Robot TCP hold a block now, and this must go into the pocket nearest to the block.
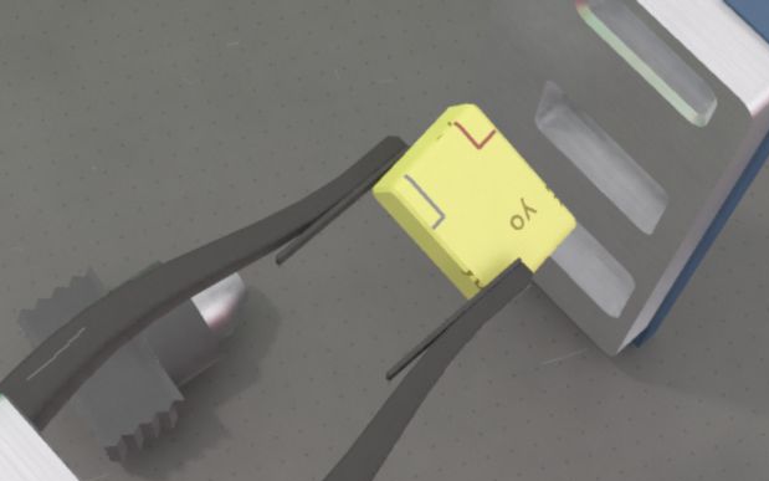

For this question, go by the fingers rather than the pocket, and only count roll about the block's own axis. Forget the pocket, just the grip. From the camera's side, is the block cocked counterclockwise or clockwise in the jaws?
clockwise
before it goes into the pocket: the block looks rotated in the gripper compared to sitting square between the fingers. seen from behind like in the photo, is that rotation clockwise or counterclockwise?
clockwise
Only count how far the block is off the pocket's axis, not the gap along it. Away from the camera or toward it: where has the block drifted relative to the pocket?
Away from it
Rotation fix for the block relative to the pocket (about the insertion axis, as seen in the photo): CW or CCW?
CCW
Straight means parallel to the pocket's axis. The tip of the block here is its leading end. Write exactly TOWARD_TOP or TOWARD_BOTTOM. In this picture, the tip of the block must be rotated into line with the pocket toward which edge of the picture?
TOWARD_BOTTOM
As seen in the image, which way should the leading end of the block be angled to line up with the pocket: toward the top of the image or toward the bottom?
bottom
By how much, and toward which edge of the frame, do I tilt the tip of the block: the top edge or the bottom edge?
6.1° toward the bottom edge
